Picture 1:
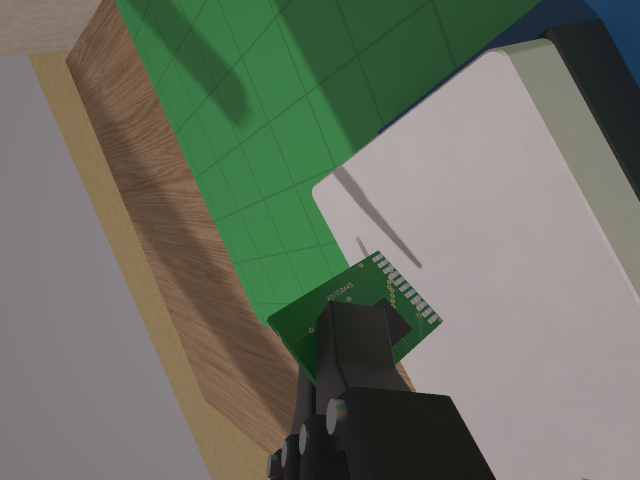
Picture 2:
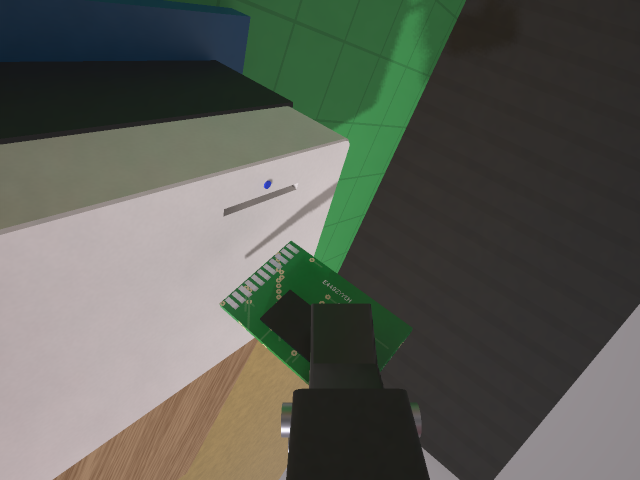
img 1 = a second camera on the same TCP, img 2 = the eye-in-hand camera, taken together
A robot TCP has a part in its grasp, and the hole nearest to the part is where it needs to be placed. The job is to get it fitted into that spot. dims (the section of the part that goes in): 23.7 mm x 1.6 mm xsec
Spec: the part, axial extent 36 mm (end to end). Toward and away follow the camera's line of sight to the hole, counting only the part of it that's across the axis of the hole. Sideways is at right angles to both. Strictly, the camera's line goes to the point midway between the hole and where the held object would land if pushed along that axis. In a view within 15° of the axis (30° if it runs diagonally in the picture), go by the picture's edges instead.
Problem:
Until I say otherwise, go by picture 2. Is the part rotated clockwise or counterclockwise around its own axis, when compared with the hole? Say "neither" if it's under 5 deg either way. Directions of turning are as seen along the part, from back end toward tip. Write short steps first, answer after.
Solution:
Across its tip, its midline runs from [219, 305] to [290, 242]
Matched to the hole, that would run from [218, 293] to [289, 253]
So it's rolled about 22° counterclockwise
So: Counterclockwise
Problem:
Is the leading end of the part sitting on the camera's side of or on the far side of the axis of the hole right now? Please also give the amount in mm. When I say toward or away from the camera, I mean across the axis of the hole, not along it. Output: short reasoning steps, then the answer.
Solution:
Picture 2: tip at [257, 271], hole at [264, 198]
Picture 1: tip at [408, 285], hole at [376, 273]
Let g be the gap along the axis, d the offset away from picture 2's camera, and s the offset downward in picture 2
s ≈ 14.8 mm
In picture 2 it looks 8.6 mm out along the axis: 0.84 g + 0.54 d - 0.05 s = 8.6
In picture 1 it looks -5.0 mm out along the axis: 0.76 g - 0.52 d - 0.39 s = -5.0
Solving: g = 6.2 mm, d = 7.6 mm
So: 7.6 mm to the far side
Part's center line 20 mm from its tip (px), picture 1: [355, 324]
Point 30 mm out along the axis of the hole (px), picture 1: [300, 323]
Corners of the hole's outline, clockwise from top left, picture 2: [224, 209], [298, 182], [296, 189], [223, 216]
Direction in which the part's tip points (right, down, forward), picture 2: [-0.76, -0.53, 0.38]
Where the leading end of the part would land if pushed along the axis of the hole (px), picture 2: [239, 257]
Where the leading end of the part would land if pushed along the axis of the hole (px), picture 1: [422, 275]
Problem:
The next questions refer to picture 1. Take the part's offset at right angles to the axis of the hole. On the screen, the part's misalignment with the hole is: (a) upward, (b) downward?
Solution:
(b) downward
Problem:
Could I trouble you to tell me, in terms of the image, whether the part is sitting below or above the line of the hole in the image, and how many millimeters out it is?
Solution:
Below, 7.8 mm
